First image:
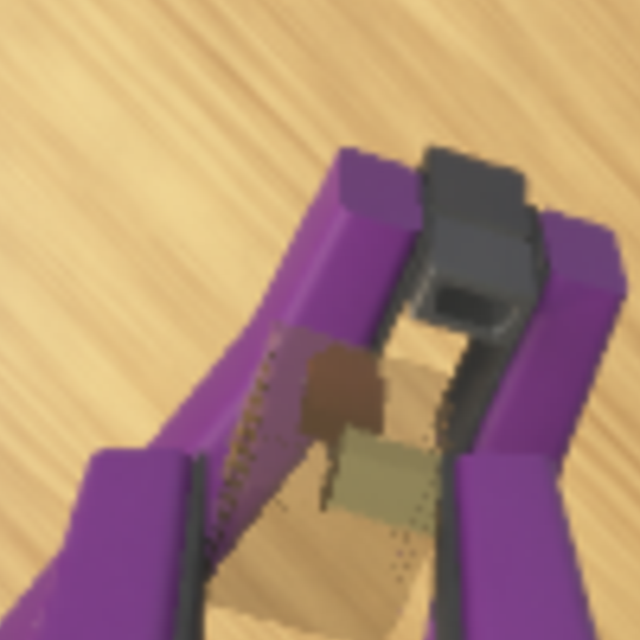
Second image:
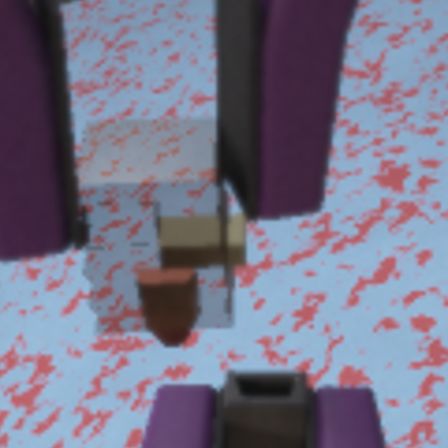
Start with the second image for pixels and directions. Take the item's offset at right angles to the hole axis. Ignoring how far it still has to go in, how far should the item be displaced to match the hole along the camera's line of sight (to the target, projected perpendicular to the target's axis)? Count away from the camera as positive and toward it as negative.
+2 mm

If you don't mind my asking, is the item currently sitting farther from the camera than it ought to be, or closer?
closer

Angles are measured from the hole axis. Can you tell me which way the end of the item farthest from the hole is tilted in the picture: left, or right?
Left

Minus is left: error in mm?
-12 mm
